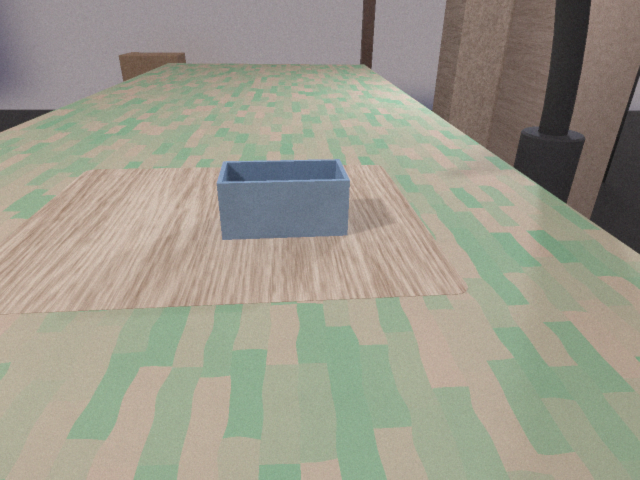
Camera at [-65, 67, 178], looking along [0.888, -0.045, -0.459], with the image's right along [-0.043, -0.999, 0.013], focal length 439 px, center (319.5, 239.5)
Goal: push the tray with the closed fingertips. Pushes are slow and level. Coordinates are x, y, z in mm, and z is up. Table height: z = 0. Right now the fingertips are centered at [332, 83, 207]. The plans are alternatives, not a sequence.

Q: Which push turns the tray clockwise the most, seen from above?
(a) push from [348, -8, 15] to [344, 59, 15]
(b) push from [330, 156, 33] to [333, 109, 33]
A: (b)
